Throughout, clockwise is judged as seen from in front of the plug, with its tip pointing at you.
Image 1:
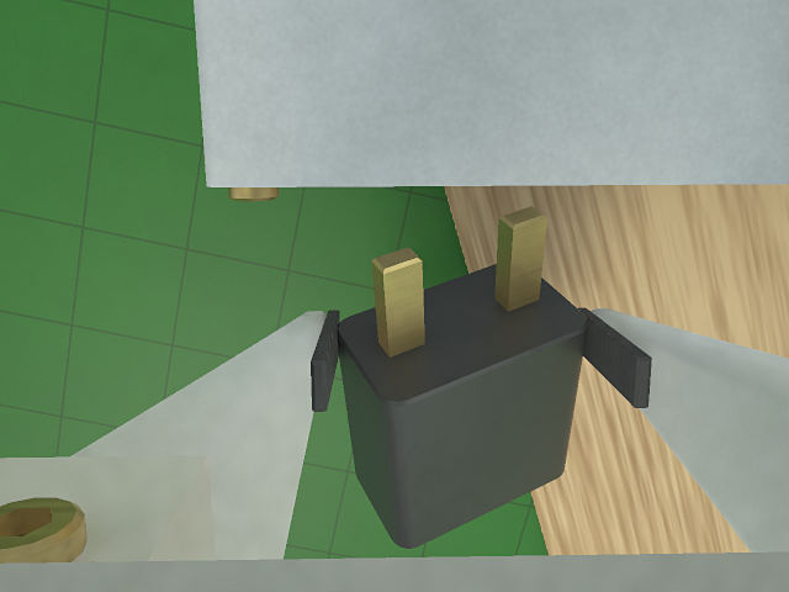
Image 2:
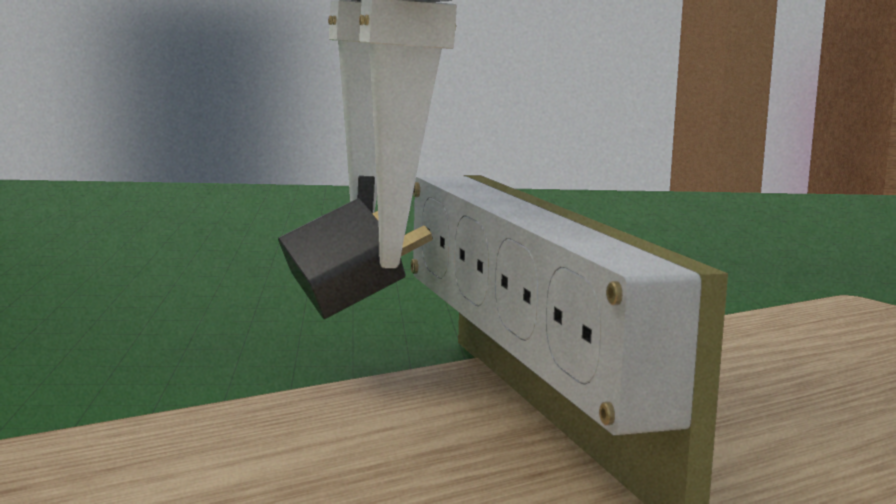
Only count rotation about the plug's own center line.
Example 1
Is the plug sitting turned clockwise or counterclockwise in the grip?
Counterclockwise
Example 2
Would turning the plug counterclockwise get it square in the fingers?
No
